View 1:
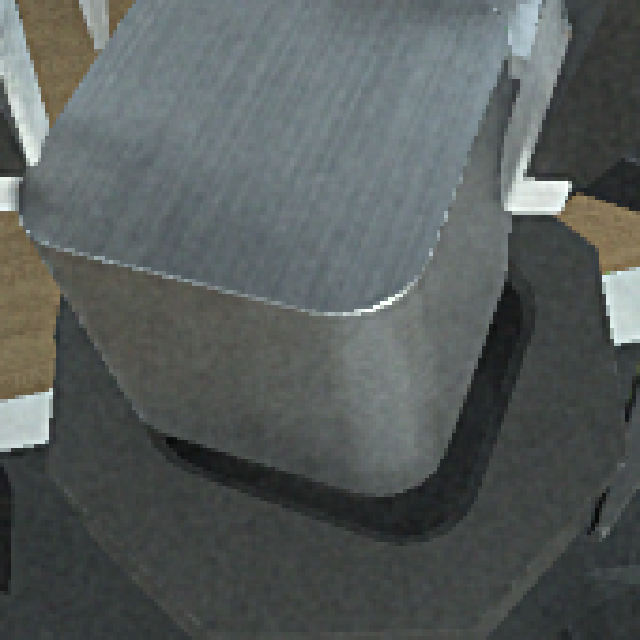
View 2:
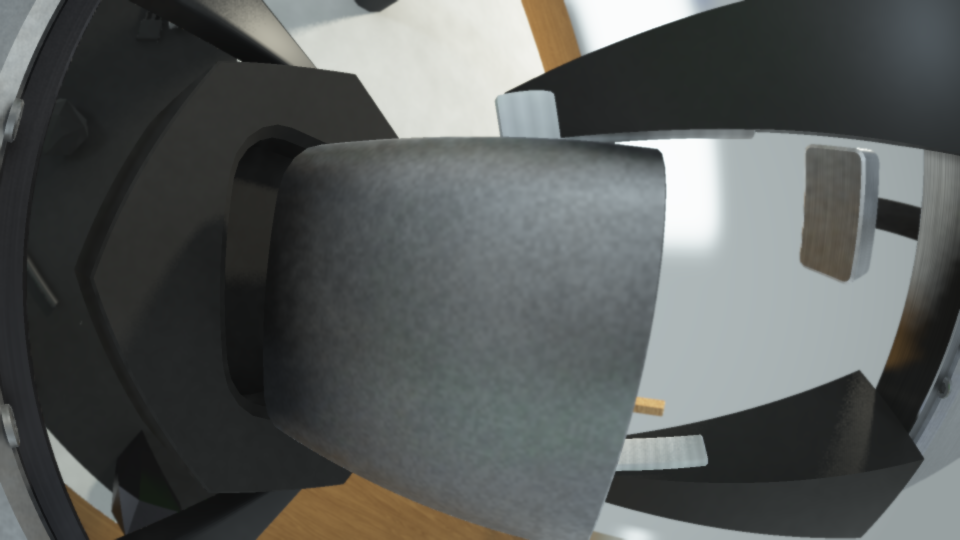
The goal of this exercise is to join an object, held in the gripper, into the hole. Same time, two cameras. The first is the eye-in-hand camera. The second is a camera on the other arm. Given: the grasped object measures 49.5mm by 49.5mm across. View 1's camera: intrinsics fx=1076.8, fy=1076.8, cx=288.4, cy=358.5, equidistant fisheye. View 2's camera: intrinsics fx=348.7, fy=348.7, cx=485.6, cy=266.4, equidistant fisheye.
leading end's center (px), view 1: (320, 320)
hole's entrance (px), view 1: (344, 354)
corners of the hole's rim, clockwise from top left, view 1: (259, 189), (538, 274), (443, 550), (134, 439)
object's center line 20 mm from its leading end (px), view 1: (300, 243)
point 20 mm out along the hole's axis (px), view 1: (343, 289)
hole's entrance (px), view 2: (332, 274)
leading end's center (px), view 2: (366, 294)
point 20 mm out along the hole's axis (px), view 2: (412, 277)
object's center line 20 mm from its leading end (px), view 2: (458, 314)
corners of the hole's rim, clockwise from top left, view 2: (250, 121), (401, 185), (395, 366), (239, 420)
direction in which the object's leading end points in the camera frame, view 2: [-0.94, -0.14, 0.32]
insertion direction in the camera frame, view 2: [-0.95, -0.02, 0.32]
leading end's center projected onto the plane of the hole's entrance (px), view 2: (333, 291)
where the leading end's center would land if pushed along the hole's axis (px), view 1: (322, 348)
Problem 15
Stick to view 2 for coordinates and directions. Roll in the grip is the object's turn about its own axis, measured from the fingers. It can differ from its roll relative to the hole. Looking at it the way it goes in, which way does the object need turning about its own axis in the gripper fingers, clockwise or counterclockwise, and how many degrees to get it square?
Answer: 22° counterclockwise
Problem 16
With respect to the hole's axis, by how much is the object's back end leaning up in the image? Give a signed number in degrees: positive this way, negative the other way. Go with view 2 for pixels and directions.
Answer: -7
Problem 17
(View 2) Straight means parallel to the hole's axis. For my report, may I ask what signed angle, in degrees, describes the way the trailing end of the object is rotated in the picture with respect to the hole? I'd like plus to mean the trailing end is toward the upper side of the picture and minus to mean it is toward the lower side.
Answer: -7°
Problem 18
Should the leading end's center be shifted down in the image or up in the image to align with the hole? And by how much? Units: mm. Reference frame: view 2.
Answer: 3.6 mm up
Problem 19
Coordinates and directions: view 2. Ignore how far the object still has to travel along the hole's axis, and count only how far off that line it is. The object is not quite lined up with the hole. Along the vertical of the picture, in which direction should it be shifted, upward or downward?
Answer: Upward
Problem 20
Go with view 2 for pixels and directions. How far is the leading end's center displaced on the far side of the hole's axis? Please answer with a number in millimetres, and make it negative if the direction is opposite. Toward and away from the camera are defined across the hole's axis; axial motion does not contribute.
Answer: 0.5
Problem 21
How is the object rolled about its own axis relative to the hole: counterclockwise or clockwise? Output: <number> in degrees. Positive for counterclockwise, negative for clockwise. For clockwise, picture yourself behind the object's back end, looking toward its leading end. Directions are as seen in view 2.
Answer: 0
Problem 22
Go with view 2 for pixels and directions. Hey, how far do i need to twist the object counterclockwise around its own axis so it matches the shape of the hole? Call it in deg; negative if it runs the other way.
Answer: 0
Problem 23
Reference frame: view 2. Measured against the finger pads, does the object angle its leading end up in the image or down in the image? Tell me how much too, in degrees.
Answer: 10° up
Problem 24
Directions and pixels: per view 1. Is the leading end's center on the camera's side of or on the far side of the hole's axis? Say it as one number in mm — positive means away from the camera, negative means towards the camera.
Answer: 1.1
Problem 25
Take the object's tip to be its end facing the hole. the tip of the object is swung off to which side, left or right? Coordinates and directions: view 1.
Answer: right
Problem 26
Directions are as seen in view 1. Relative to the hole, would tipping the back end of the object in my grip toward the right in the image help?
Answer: Yes
